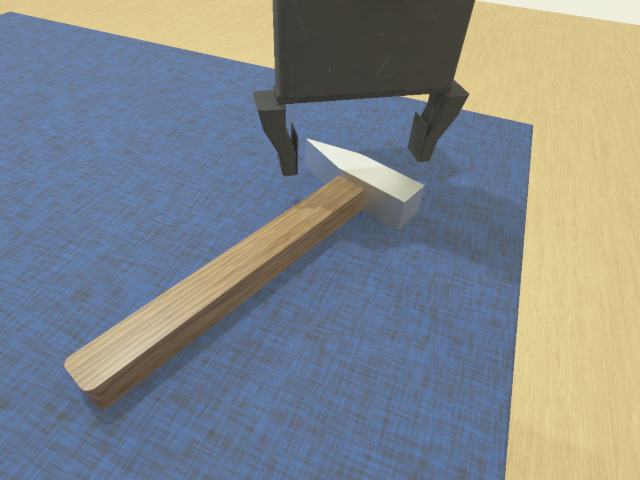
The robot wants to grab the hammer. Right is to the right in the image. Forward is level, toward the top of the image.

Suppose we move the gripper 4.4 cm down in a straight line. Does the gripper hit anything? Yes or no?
Yes
